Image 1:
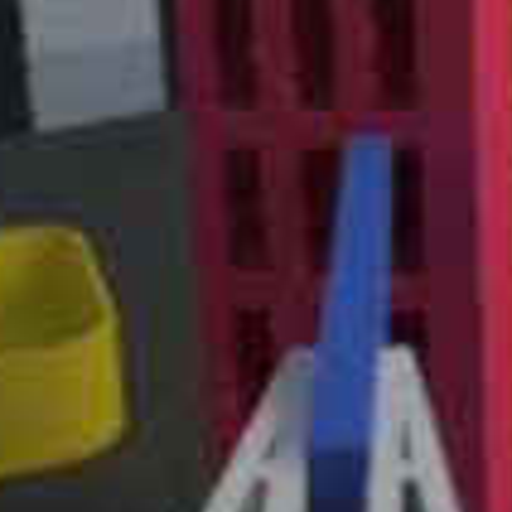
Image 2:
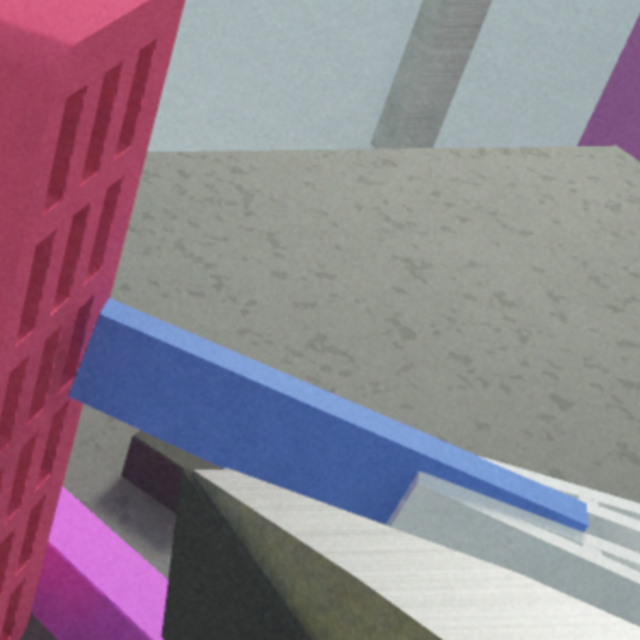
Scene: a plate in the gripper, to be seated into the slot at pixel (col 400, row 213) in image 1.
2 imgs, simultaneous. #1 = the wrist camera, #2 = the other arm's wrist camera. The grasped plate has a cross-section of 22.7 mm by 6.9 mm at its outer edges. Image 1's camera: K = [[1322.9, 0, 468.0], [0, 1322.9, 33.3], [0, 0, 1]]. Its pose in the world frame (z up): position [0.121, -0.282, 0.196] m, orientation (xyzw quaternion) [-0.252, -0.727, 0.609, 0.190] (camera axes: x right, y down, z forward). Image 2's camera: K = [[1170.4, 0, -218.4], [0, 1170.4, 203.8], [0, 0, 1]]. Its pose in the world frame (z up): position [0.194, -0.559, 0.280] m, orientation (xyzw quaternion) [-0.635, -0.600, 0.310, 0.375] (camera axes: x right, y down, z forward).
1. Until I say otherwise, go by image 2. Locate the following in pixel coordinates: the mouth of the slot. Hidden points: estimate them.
(76, 344)
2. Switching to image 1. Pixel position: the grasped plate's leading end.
(369, 198)
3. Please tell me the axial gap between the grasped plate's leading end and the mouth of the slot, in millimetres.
4.1 mm
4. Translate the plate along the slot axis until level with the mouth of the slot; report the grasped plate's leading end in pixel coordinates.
(374, 190)
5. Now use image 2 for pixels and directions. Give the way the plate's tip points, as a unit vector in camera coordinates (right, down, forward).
[-0.86, -0.38, 0.35]
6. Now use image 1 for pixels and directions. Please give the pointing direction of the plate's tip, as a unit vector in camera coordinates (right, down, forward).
[-0.04, -0.27, 0.96]
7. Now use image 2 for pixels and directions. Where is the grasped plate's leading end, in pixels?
(87, 347)
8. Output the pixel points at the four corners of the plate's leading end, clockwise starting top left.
(108, 298), (76, 379), (67, 396), (99, 313)
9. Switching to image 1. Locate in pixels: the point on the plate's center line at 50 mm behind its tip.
(356, 343)
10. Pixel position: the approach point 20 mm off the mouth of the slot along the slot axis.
(376, 253)
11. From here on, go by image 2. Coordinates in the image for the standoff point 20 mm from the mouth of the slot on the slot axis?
(161, 386)
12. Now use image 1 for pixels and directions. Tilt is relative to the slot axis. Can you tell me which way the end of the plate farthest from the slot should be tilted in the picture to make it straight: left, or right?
Left
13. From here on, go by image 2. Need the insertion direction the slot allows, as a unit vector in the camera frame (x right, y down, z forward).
[-0.77, -0.38, 0.52]
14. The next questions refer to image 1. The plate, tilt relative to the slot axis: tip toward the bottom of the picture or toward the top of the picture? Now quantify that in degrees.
up, 4.9°
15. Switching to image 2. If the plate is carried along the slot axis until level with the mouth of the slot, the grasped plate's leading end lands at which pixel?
(70, 339)
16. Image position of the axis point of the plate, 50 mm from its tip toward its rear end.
(327, 454)
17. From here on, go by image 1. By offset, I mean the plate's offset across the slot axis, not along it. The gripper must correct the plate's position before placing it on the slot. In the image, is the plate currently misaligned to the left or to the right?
To the left
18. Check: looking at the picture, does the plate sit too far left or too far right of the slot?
Too far left
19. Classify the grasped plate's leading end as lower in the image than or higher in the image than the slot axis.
higher
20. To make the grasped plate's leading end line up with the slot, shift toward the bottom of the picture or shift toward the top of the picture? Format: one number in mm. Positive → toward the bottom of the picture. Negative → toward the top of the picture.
3.9
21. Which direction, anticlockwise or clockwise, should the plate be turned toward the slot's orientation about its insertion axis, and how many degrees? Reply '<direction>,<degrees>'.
anticlockwise,3.4
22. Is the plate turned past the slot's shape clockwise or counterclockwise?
clockwise
